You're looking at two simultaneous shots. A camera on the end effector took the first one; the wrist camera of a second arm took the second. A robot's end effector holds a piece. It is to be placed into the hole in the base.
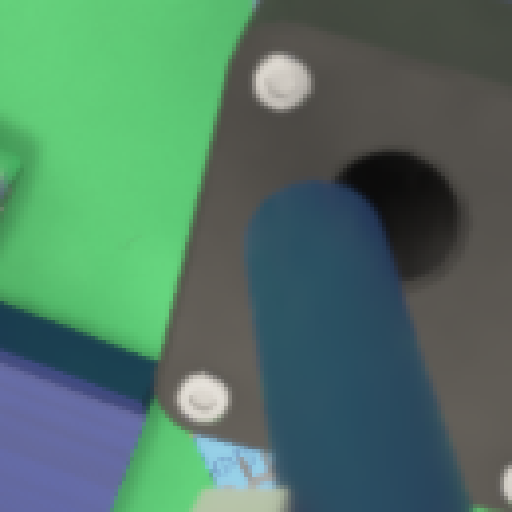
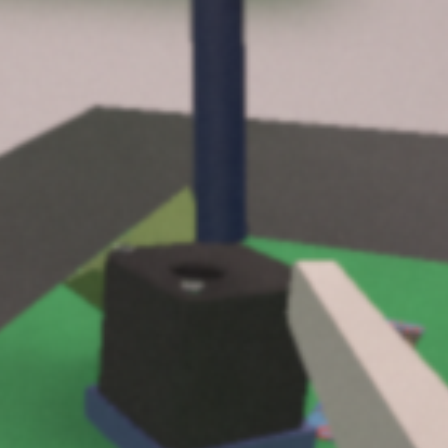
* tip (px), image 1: [314, 248]
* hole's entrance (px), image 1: [390, 221]
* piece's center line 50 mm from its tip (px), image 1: [365, 471]
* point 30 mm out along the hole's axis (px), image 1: [375, 327]
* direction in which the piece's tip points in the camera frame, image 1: [-0.17, -0.47, 0.86]
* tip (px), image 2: [221, 239]
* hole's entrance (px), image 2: [198, 270]
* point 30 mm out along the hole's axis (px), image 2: [208, 158]
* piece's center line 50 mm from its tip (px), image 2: [218, 38]
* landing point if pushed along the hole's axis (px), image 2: [217, 277]
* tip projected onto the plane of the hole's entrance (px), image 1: [322, 216]

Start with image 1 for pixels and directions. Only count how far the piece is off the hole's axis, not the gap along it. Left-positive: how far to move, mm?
-7 mm

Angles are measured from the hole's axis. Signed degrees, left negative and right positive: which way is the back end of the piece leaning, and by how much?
+9°

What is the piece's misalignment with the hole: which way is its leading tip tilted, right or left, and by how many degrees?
Left, 9 degrees

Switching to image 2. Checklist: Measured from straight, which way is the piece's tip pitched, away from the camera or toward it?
The tip is pitched 6° toward the camera.

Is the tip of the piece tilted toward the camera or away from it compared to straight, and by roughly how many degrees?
Toward the camera, 6°
